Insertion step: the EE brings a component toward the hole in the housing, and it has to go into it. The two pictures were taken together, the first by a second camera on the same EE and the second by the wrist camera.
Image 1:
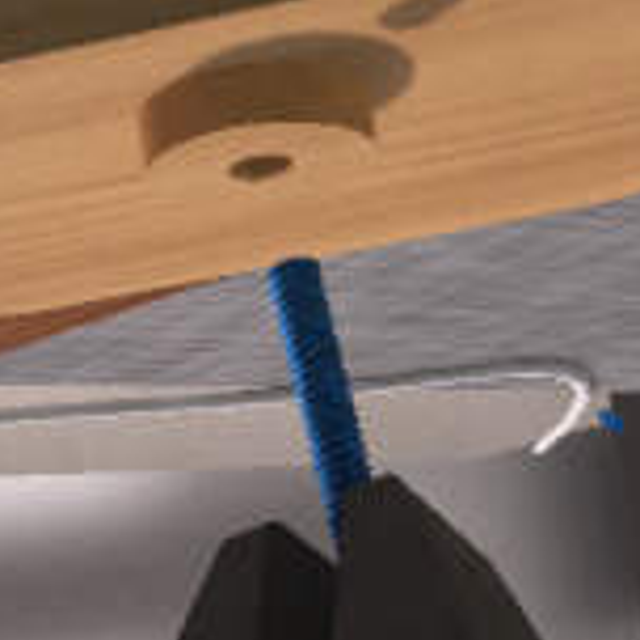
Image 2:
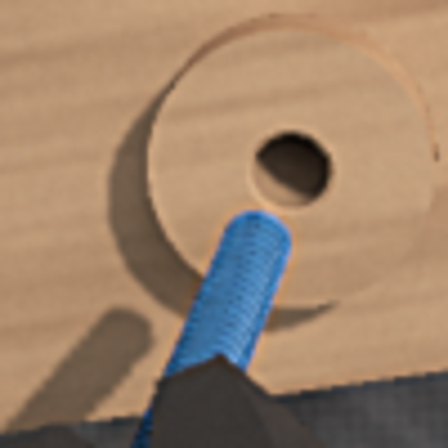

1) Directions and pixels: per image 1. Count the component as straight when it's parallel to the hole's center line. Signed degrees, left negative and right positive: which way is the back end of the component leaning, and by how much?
+5°
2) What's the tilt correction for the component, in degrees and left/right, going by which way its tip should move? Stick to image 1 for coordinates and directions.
5° right
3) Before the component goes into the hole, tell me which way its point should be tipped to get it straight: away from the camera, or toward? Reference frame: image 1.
Toward
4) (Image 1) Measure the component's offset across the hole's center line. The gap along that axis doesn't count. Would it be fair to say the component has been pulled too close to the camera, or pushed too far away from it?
pulled
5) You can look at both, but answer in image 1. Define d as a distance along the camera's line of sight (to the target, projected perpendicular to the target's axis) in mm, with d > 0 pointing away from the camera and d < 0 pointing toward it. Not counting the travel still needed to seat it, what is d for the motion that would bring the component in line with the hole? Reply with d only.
1.3
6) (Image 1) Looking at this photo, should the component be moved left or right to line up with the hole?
It should be moved left.
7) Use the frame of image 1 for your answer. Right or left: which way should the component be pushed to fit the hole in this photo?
It should be pushed to the left.
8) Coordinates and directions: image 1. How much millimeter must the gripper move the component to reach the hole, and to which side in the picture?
1.1 mm to the left
